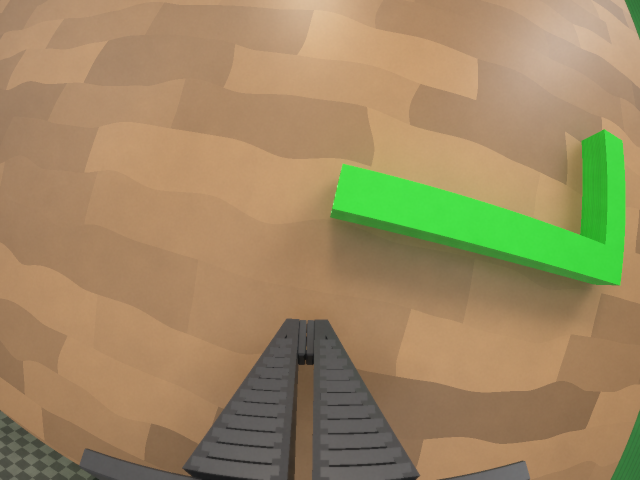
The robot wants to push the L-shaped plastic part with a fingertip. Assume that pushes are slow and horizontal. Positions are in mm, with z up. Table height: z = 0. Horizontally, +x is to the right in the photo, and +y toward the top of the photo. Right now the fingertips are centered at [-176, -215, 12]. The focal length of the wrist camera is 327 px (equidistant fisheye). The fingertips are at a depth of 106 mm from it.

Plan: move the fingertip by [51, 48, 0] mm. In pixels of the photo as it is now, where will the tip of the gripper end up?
[449, 184]

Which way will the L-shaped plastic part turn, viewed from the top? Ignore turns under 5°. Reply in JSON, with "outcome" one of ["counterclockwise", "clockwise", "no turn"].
{"outcome": "clockwise"}

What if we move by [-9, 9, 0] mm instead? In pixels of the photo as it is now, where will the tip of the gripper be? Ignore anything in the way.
[279, 297]

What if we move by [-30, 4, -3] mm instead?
[222, 309]
